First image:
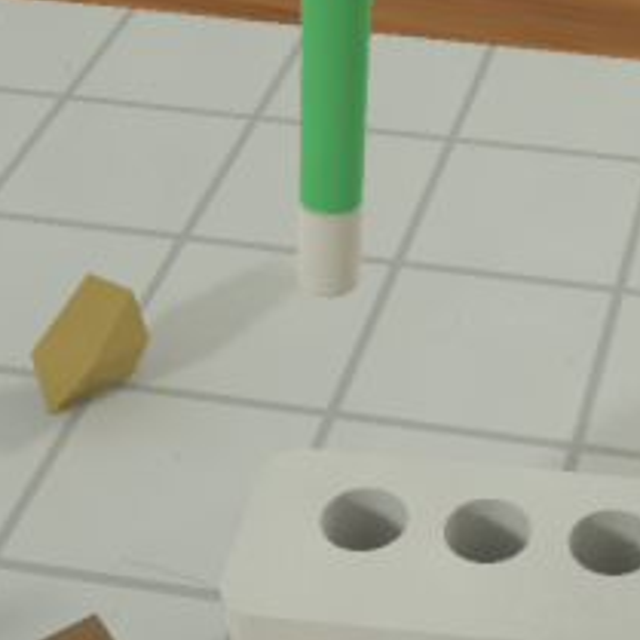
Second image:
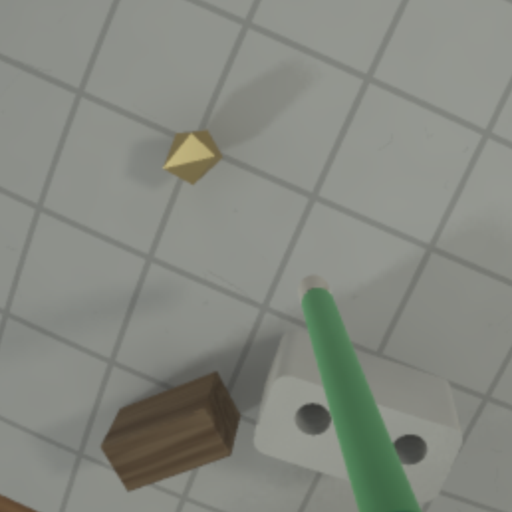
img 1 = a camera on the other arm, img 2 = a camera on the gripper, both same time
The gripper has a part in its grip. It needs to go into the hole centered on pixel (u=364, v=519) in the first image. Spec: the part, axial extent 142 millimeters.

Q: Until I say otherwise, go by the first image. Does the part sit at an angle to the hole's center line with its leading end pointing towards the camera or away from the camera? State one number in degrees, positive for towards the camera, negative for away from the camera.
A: 4
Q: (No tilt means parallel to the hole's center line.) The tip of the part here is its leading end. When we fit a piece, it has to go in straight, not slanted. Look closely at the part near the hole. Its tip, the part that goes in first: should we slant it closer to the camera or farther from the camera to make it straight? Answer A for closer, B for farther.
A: B
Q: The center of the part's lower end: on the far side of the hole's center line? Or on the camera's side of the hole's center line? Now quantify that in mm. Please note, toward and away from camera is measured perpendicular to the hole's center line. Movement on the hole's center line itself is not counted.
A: 43 mm to the far side
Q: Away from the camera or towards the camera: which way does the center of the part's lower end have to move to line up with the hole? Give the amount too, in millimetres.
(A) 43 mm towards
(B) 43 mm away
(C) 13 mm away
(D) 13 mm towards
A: A
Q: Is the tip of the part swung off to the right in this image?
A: No.
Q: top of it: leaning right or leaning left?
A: right
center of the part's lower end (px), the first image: [328, 284]
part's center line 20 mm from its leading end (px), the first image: [332, 160]
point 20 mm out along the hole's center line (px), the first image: [349, 401]
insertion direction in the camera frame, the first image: [0.00, 0.72, 0.69]
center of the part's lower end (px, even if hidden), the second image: [313, 289]
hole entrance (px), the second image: [312, 419]
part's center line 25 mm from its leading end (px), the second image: [321, 315]
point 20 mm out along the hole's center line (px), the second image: [310, 452]
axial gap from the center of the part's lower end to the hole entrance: 4 mm
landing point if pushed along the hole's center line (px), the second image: [313, 284]
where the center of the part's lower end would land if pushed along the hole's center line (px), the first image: [331, 305]
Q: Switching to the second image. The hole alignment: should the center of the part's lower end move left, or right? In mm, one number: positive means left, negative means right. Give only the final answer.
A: -4
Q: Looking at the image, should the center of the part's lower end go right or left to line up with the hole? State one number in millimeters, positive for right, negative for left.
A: 4
